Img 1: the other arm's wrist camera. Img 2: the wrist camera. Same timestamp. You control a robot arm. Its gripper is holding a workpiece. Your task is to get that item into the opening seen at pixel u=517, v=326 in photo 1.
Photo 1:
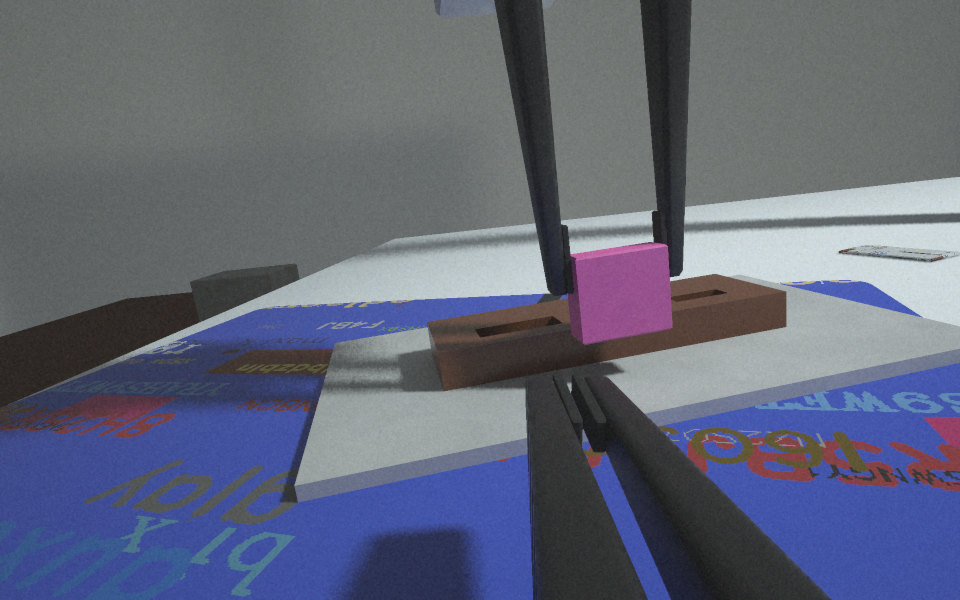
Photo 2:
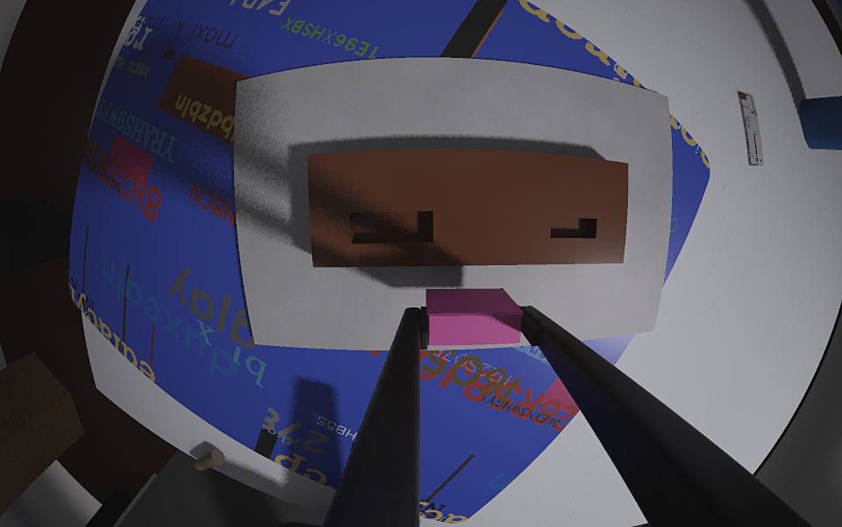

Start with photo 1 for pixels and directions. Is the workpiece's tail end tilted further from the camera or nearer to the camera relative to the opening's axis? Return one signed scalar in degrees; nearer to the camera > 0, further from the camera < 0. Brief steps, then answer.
If it were straight, the workpiece would be seen about 72° from end-on
It's seen about 73° from end-on
Its tail end leans 73 - 72 = 1° further from the camera, so its leading end points nearer to the camera
So: -1
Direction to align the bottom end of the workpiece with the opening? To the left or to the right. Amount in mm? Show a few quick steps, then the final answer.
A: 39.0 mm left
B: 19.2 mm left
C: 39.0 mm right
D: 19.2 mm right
Leading end at x=621, y=333, opening at x=517, y=326
Gap along the axis ≈ 0.3 mm
Pushed straight in, it lands at x=621, y=334
Its miss has a component of 101.9 px to the right
Scale that way ≈ 2.61 px/mm
Offset = 101.9 / 2.61 = 39.0 mm
So: A
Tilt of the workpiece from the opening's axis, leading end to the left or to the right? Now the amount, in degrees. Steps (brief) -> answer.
Leading end at x=621, y=333
30 mm back along its center line: x=614, y=251
If it were straight, that would be at x=615, y=251
The difference has a component of 0.8 px to the left
At about 2.93 px/mm, that's 0.8 / 2.93 = 0.3 mm
Its tail end leans asin(0.3 / 30) = 1° that way, so its leading end points to the right
So: right, 1°
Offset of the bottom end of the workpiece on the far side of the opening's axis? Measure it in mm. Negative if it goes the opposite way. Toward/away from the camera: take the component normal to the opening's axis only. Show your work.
Leading end at x=621, y=333, opening at x=517, y=326
Gap along the axis ≈ 0.3 mm
Pushed straight in, it lands at x=621, y=334
Its miss has a component of 16.2 px nearer to the camera
Scale that way ≈ 0.76 px/mm
Offset = 16.2 / 0.76 = 21.3 mm
So: -21.3
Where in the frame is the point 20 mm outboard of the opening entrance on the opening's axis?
x=512, y=279
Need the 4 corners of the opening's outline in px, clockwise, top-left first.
x=474, y=329, x=552, y=315, x=562, y=323, x=480, y=337
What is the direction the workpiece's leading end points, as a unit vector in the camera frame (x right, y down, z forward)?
[0.13, 0.97, 0.20]
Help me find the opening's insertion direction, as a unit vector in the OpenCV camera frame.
[0.12, 0.97, 0.22]
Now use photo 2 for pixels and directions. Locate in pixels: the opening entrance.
x=391, y=227
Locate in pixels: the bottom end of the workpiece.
x=464, y=301
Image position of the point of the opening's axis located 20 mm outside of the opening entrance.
x=386, y=233
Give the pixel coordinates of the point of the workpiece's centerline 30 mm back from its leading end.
x=475, y=329
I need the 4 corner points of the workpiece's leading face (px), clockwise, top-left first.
x=427, y=290, x=500, y=289, x=499, y=312, x=427, y=313
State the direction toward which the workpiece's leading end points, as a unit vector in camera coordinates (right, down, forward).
[0.00, -0.20, 0.98]
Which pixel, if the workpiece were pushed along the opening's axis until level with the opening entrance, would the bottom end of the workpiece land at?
x=464, y=301
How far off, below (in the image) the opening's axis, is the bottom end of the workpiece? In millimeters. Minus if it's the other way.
32.0
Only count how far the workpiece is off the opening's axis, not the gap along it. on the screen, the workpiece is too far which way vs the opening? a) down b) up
a
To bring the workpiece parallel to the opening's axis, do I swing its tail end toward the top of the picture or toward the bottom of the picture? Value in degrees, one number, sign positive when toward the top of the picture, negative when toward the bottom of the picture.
-1
